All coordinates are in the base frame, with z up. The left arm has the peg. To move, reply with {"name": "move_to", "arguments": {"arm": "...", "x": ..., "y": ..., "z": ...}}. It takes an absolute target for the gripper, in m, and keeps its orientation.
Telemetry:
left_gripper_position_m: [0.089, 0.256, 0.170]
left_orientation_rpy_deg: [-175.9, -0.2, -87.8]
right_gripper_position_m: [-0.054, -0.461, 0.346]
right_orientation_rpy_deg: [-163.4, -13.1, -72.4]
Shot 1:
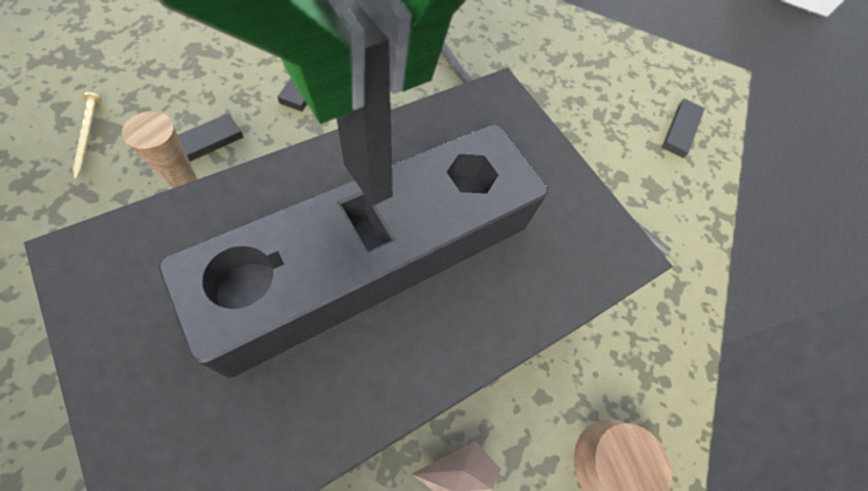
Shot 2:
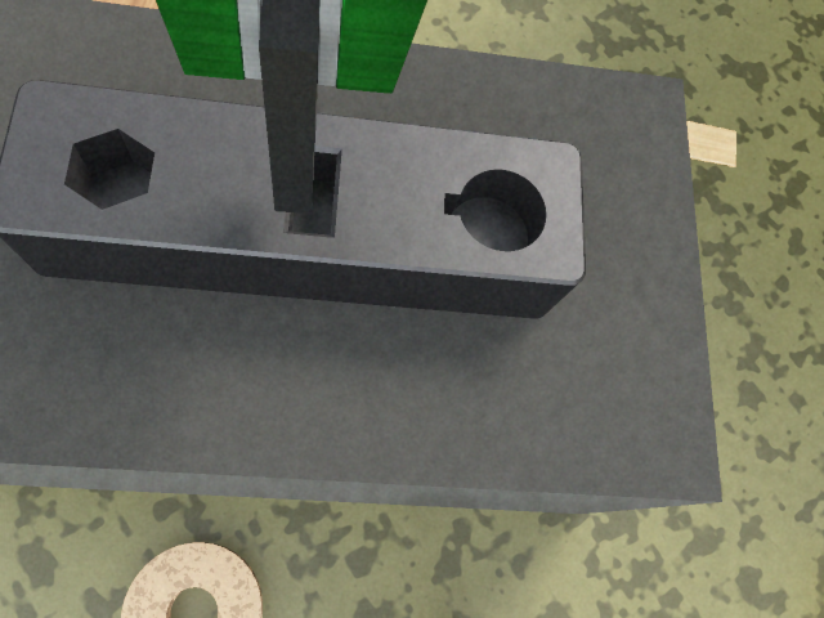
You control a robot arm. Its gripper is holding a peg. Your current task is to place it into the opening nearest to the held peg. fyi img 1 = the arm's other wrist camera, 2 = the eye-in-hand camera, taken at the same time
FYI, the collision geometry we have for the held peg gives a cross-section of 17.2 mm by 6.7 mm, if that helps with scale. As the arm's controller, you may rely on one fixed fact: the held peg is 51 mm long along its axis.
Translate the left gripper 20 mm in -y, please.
{"name": "move_to", "arguments": {"arm": "left", "x": 0.089, "y": 0.236, "z": 0.170}}
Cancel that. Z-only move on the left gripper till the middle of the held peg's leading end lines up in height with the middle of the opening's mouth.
{"name": "move_to", "arguments": {"arm": "left", "x": 0.089, "y": 0.256, "z": 0.155}}
